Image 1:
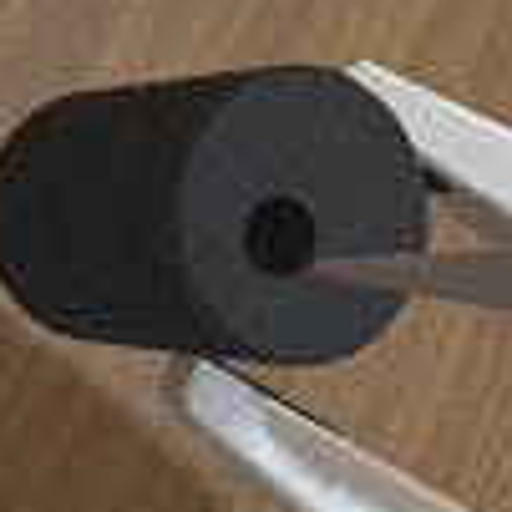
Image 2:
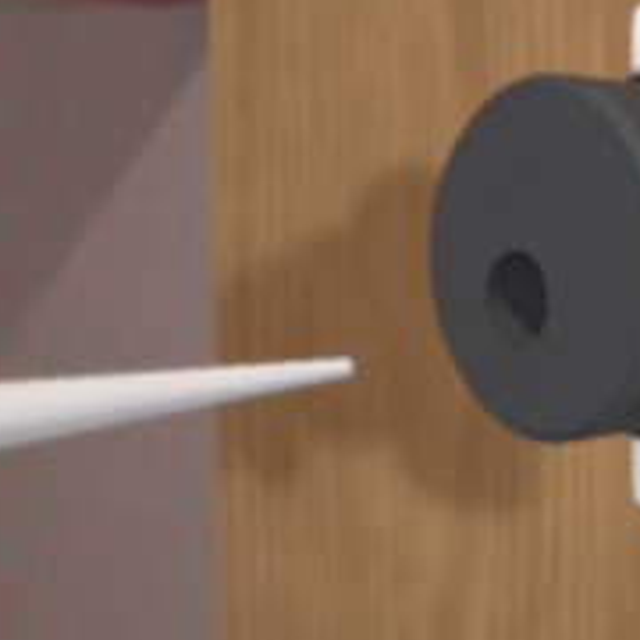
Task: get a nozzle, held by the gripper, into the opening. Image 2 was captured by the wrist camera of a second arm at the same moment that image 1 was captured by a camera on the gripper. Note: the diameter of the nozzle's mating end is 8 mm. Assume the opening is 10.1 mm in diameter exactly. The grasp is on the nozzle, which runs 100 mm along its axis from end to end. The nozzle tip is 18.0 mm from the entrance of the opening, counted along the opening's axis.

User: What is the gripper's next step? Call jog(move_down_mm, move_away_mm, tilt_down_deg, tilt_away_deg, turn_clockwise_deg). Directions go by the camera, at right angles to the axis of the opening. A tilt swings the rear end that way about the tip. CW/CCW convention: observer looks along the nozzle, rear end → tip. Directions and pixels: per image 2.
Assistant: jog(-5.3, -4.0, -2, -5, 0)
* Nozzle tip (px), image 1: [319, 268]
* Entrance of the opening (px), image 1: [280, 236]
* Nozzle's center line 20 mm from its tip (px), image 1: [409, 273]
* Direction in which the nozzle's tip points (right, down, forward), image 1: [-0.59, -0.02, 0.81]
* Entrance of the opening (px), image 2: [515, 299]
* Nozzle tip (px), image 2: [347, 367]
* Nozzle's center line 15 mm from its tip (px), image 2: [191, 389]
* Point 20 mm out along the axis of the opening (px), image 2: [347, 309]
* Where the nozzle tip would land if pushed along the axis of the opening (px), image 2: [495, 352]
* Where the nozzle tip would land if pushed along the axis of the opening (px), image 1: [238, 265]

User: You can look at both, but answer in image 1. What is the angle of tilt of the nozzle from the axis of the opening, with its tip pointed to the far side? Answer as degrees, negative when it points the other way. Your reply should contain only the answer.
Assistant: 5.3

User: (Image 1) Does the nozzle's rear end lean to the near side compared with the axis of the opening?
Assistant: Yes
